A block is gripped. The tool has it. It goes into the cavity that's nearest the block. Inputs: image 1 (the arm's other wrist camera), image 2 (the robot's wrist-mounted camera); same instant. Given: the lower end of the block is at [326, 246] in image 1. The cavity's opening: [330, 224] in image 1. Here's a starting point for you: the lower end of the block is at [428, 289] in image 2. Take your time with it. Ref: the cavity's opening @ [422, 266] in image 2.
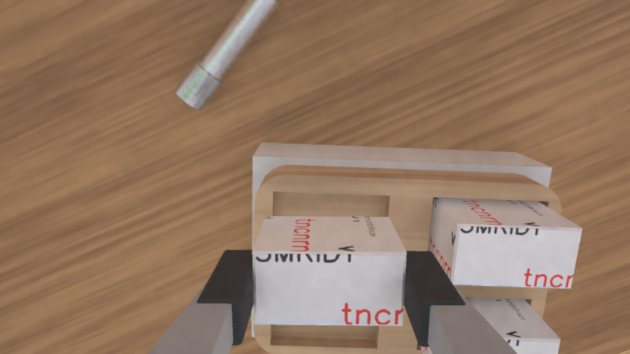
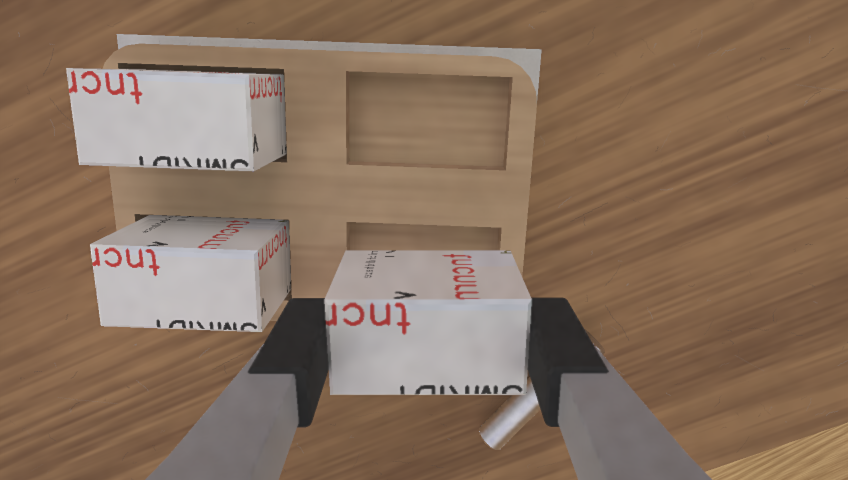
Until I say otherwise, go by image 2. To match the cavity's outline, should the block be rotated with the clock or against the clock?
with

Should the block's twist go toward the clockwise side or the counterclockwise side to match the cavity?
clockwise
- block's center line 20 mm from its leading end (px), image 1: [328, 271]
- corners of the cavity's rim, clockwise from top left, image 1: [273, 191], [390, 195], [384, 256], [272, 252]
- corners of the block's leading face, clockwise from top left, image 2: [349, 252], [506, 252], [503, 325], [352, 325]
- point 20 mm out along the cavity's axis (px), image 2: [421, 290]
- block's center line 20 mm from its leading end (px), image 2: [428, 323]
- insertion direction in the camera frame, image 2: [0.01, -0.28, 0.96]
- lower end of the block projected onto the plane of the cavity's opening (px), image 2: [429, 264]
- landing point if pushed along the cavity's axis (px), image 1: [325, 225]

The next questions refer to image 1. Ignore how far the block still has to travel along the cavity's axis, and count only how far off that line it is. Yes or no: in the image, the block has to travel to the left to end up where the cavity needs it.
No

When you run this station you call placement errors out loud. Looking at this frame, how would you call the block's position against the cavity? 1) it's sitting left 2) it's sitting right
1
